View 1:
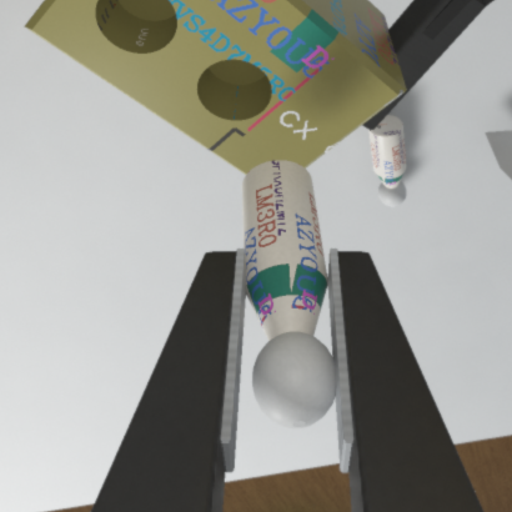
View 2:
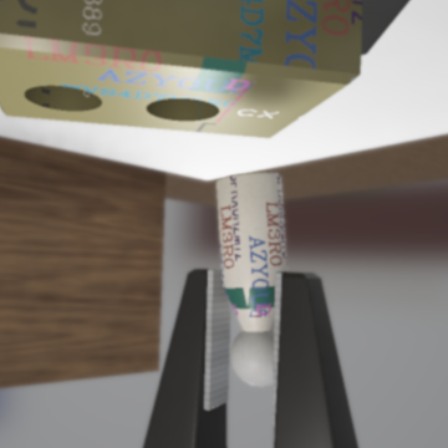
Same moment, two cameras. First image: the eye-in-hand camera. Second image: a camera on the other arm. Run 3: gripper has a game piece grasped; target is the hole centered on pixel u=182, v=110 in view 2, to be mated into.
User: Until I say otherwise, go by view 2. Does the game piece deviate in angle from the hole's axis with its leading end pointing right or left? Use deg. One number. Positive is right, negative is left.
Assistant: -5
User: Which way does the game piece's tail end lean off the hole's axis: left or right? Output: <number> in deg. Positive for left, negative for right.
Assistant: -5
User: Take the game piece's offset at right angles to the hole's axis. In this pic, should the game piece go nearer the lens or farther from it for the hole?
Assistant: Nearer
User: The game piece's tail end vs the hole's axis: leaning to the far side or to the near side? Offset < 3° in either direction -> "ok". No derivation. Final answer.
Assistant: ok
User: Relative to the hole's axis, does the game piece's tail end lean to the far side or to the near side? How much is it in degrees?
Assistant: 0°
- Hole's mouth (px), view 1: (234, 91)
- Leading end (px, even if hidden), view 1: (277, 183)
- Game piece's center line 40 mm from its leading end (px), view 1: (295, 384)
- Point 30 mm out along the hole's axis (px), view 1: (220, 197)
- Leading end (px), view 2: (248, 177)
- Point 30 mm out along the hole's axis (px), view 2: (177, 253)
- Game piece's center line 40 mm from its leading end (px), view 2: (260, 359)
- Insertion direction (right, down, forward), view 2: [0.04, -1.00, 0.06]
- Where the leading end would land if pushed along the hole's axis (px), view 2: (249, 122)
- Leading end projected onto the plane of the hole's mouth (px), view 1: (277, 143)
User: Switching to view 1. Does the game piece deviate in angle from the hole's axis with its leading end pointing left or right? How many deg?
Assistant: Left, 5°
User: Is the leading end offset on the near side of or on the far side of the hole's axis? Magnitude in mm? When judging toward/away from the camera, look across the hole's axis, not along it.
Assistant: Far side, 13.4 mm
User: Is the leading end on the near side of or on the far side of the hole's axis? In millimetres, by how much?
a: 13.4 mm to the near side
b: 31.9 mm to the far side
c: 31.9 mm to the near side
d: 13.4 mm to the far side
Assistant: d
